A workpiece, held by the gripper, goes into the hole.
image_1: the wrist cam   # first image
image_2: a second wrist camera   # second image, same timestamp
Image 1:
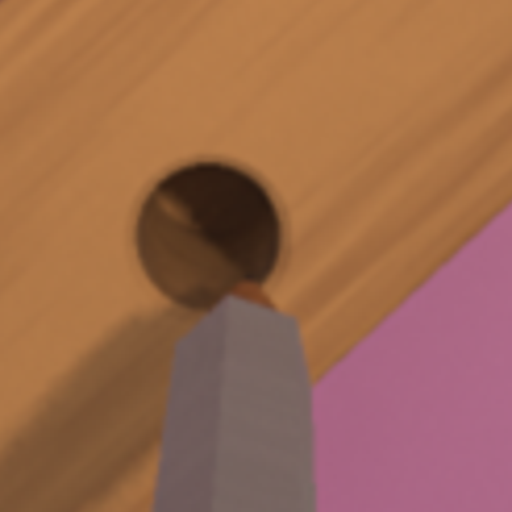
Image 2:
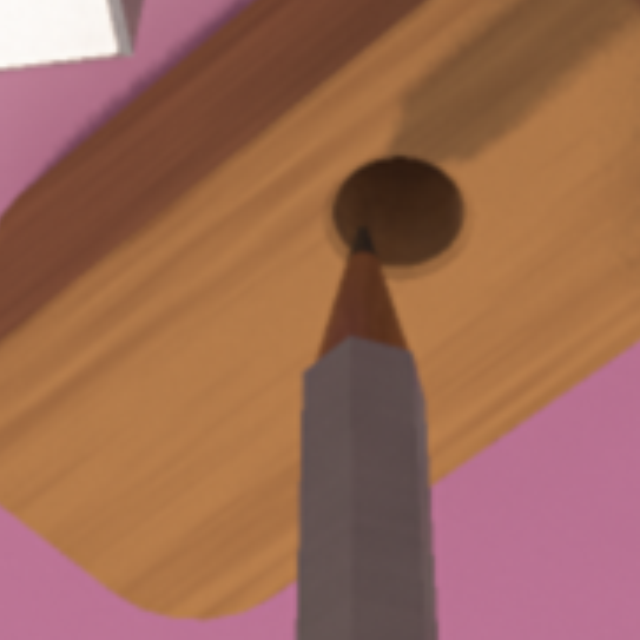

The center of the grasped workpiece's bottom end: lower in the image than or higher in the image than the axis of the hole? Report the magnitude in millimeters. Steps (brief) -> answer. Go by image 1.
Leading end at [248, 281], hole at [208, 239]
Gap along the axis ≈ 4.5 mm
Pushed straight in, it lands at [248, 265]
Its miss has a component of 25.9 px toward the bottom of the picture
Scale that way ≈ 14.6 px/mm
Offset = 25.9 / 14.6 = 1.8 mm
=> 1.8 mm lower

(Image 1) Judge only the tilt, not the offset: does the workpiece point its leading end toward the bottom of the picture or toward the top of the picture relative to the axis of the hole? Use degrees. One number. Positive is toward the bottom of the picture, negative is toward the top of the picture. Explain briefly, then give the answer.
Leading end at [248, 281]
30 mm back along its center line: [240, 424]
If it were straight, that would be at [249, 420]
The difference has a component of 3.5 px toward the bottom of the picture
At about 18.11 px/mm, that's 3.5 / 18.11 = 0.2 mm
Its tail end leans asin(0.2 / 30) = 0° that way
=> 0

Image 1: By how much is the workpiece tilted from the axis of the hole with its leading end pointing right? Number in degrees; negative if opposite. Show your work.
Leading end at [248, 281]
30 mm back along its center line: [240, 424]
If it were straight, that would be at [249, 420]
The difference has a component of 8.3 px left
At about 17.7 px/mm, that's 8.3 / 17.7 = 0.5 mm
Its tail end leans asin(0.5 / 30) = 1° that way, so its leading end points right
=> 1

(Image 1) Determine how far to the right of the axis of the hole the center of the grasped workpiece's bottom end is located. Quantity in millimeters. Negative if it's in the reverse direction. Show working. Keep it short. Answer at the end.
Leading end at [248, 281], hole at [208, 239]
Gap along the axis ≈ 4.5 mm
Pushed straight in, it lands at [248, 265]
Its miss has a component of 39.7 px right
Scale that way ≈ 14.34 px/mm
Offset = 39.7 / 14.34 = 2.8 mm
=> 2.8

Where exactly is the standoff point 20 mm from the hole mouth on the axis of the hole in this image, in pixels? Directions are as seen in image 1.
[204, 318]

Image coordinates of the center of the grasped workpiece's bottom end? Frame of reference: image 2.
[362, 230]

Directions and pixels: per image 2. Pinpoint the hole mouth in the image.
[398, 217]

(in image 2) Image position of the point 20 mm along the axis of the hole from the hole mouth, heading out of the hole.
[400, 376]

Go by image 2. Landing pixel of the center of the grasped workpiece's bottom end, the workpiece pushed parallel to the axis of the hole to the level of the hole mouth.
[362, 198]

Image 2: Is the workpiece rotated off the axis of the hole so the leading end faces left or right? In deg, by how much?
1 degree left
